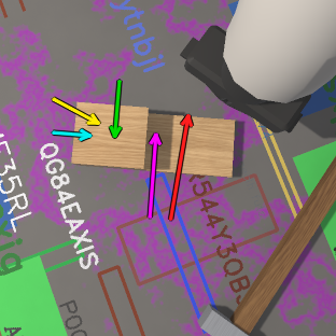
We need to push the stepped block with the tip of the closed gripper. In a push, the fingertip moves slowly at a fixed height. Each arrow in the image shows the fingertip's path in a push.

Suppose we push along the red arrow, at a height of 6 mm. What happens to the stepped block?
It slides, and turns counterclockwise by about 45° (seen from above).

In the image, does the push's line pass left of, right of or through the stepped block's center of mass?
Right of it

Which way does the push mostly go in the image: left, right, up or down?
up

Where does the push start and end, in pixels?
From [170, 218] to [188, 116]
